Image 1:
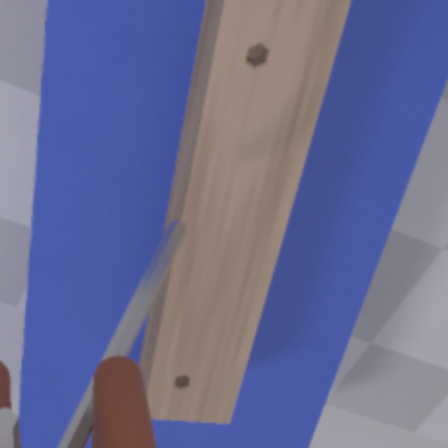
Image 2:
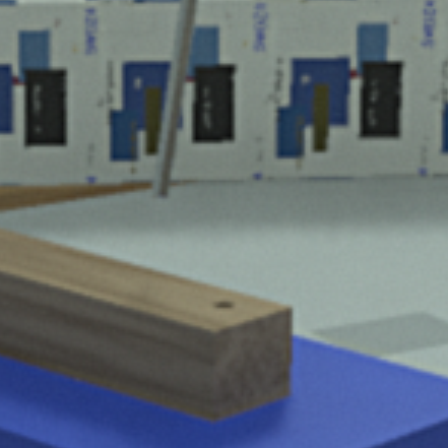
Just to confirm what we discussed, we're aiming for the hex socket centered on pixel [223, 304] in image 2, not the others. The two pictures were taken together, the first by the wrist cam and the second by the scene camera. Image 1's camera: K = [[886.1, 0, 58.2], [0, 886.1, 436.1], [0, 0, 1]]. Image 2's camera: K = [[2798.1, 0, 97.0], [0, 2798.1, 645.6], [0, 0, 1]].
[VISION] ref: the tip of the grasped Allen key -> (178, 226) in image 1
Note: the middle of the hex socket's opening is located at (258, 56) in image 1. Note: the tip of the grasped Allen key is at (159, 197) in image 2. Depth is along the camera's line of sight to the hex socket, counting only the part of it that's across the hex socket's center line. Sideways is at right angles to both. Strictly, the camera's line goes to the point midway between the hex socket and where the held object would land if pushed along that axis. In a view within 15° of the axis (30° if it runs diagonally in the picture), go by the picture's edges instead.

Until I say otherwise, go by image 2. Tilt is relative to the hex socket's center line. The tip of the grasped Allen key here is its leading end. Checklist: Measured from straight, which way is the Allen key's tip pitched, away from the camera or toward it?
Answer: The tip is pitched 20° toward the camera.
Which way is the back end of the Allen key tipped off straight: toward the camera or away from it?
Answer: The back end is tipped away from the camera.
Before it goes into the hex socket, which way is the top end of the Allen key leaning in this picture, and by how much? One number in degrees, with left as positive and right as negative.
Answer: -8°
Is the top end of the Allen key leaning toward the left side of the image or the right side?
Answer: Right side
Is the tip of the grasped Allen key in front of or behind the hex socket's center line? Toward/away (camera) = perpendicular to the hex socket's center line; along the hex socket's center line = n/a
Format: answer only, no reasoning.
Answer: behind
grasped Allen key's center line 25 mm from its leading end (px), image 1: (141, 303)
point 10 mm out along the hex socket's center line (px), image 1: (267, 75)
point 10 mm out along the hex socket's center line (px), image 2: (223, 256)
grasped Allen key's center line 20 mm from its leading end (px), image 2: (173, 101)
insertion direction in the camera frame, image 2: [0.01, 0.92, 0.40]
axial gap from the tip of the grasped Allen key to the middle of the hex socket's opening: 14.6 mm
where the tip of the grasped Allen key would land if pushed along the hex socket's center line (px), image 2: (159, 265)
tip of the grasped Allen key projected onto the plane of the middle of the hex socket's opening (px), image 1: (171, 192)
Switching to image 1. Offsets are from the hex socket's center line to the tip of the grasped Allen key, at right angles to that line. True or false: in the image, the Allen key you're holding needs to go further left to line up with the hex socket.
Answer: False
